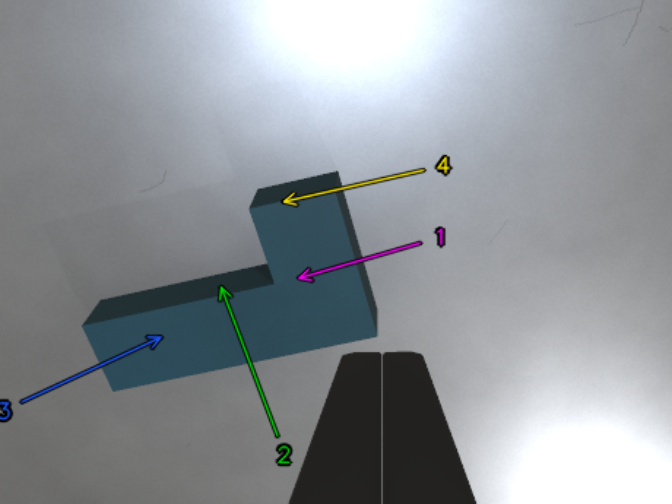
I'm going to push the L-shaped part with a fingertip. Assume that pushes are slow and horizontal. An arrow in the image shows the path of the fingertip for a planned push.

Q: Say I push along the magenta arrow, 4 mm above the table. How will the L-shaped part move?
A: It slides along with almost no turn.
